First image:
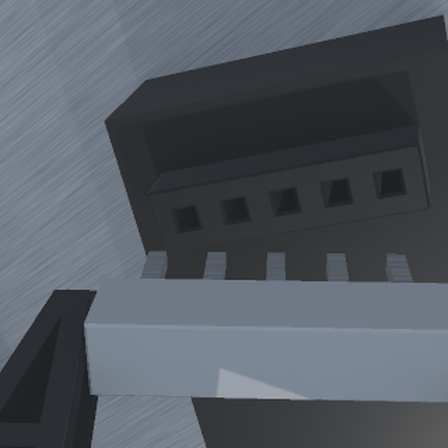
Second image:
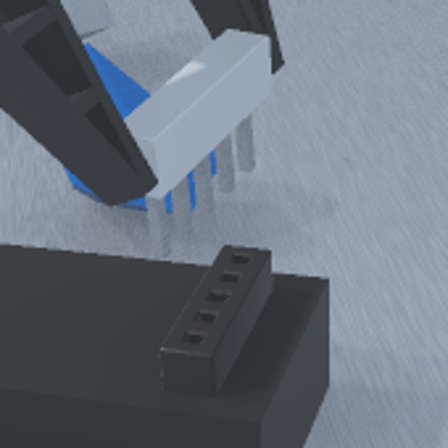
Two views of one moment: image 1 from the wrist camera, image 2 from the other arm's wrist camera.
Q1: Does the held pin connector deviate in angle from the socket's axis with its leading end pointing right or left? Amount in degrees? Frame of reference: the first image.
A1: left, 6.4 degrees
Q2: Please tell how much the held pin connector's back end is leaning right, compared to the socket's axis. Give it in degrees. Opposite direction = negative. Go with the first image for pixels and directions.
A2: 6.4
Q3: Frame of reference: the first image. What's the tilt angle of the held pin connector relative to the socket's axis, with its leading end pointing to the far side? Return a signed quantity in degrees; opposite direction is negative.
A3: 3.2
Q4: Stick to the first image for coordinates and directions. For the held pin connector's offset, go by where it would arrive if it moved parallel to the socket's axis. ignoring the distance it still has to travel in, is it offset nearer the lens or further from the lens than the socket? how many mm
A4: further from the lens, 0.8 mm
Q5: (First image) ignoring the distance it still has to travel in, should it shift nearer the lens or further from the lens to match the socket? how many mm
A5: nearer the lens, 0.8 mm
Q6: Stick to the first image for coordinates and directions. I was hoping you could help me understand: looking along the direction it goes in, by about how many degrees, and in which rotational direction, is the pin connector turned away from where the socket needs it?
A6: 13.8° clockwise
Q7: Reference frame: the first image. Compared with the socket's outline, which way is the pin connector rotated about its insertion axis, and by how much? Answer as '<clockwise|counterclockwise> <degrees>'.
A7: clockwise 13.8
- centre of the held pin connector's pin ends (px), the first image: [276, 260]
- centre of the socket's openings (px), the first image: [284, 201]
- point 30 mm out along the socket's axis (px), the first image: [255, 289]
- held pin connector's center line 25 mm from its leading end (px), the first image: [274, 351]
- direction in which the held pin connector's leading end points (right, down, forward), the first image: [0.05, -0.43, 0.90]
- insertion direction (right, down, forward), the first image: [0.17, -0.45, 0.88]
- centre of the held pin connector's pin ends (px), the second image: [206, 210]
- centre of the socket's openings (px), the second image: [218, 295]
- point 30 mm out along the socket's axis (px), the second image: [211, 156]
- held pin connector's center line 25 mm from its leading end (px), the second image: [194, 94]
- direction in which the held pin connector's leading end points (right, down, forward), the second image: [0.09, 0.81, 0.57]
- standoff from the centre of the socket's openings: 1.90 cm
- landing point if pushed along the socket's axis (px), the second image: [210, 297]
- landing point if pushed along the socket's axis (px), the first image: [292, 208]
